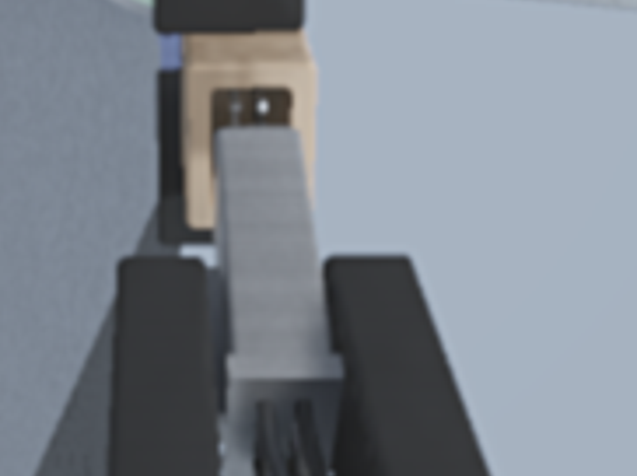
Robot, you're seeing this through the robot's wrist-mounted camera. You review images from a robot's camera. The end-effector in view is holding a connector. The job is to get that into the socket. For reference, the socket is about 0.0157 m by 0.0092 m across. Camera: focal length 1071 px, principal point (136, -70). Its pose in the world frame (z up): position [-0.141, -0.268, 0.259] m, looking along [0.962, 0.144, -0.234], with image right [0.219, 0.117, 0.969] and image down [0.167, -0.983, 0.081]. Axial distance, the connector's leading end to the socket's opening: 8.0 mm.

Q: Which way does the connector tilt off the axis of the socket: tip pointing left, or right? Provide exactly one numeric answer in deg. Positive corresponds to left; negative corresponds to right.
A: -3
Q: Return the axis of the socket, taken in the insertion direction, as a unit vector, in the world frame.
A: [0.85, 0.47, -0.24]
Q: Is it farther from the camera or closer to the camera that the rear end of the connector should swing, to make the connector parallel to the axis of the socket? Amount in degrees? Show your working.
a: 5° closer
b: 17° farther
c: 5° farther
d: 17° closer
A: If it were straight, the connector would be seen about 33° from end-on
It's seen about 50° from end-on
Its rear end leans 50 - 33 = 17° farther from the camera, so its tip points closer to the camera
Answer: d
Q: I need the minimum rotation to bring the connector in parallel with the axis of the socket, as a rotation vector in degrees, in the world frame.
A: [-4, -2, -16]
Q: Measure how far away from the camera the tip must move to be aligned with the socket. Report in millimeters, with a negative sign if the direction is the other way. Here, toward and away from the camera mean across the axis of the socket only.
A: 1.7
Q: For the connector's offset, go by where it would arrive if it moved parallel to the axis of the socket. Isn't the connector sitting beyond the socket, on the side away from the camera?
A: No
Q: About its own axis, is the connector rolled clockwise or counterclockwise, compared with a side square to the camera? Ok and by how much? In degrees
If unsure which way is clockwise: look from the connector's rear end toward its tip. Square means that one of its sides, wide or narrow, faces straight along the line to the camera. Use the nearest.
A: clockwise, 6°
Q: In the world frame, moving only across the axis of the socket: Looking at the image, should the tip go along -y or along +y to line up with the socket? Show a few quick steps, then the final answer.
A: Move right ≈ 0.0 mm, along [0.12, 0.27, 0.96]
Move farther from the camera ≈ 1.7 mm, along [0.51, -0.84, 0.17]
y: 0.0 × 0.27 + 1.7 × -0.84 = -1.4 mm
Answer: -y
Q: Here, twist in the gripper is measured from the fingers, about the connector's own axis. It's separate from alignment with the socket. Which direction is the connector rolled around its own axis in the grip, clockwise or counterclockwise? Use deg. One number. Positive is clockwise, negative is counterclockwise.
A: 0
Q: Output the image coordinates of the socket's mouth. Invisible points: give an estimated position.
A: (250, 149)
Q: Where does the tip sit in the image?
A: (255, 176)
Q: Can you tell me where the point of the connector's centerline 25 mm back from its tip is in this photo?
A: (277, 406)
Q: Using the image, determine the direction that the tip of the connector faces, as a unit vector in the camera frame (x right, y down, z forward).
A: [0.01, -0.59, 0.80]
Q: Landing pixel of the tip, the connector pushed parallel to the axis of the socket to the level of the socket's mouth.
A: (248, 136)
